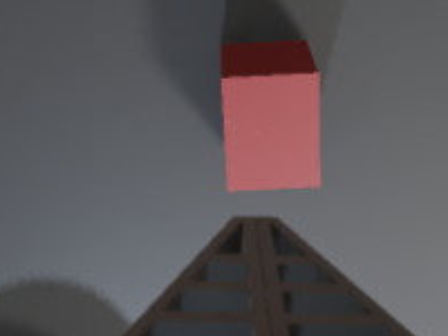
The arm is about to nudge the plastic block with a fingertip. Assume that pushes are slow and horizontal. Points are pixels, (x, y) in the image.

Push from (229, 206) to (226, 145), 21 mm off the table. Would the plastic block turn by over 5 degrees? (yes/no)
yes
